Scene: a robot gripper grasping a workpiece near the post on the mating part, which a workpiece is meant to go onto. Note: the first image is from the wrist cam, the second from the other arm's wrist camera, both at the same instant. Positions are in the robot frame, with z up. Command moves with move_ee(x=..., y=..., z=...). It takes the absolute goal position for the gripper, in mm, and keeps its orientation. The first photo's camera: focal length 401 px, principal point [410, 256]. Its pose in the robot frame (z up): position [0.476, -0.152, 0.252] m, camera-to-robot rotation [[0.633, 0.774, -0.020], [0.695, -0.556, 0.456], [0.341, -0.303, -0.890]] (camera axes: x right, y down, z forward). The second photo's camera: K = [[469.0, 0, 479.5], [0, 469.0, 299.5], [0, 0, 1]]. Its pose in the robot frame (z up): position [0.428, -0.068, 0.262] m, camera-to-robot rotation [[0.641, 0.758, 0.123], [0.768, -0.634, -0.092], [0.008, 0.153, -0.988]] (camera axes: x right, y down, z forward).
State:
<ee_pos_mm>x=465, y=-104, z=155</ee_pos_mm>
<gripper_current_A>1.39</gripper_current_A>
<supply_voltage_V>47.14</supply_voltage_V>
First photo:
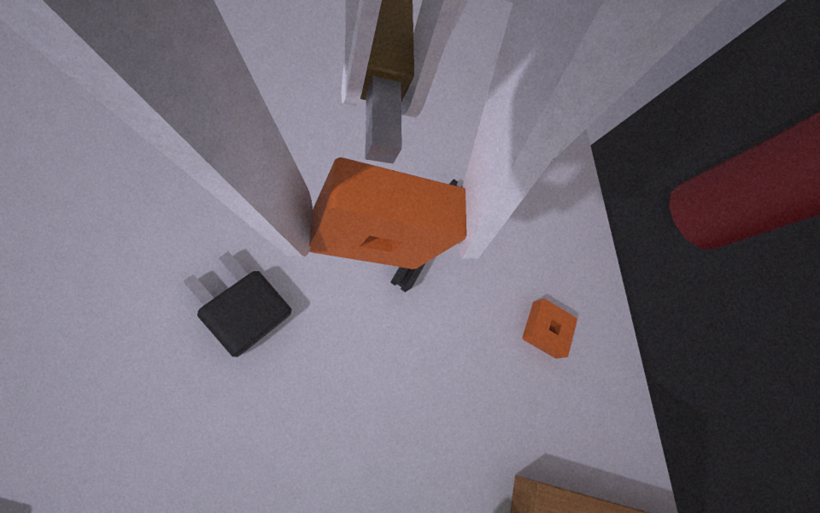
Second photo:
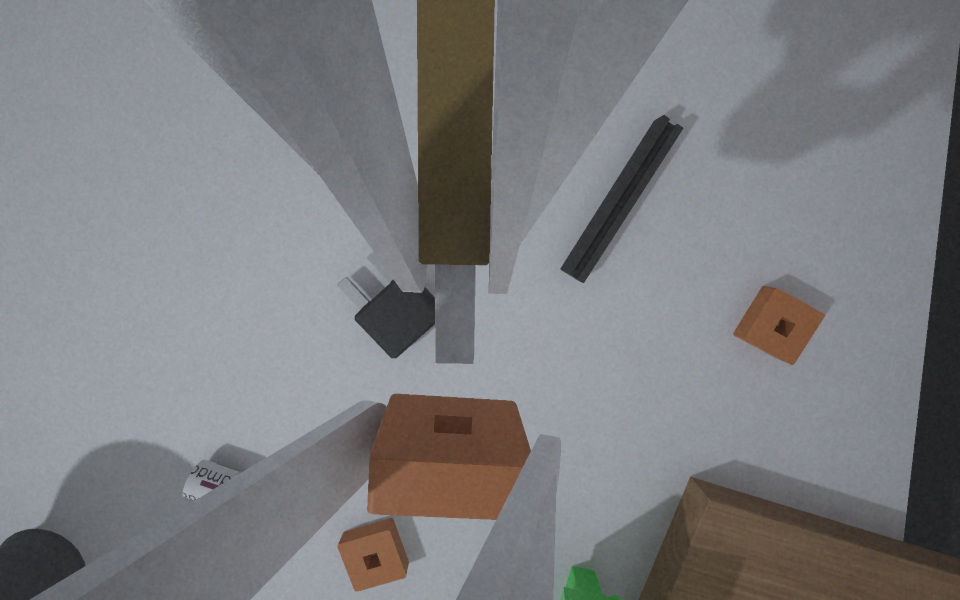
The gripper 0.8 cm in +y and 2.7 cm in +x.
move_ee(x=492, y=-96, z=155)

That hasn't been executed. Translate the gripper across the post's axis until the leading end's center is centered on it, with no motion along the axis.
move_ee(x=465, y=-104, z=153)

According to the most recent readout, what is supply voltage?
47.14 V
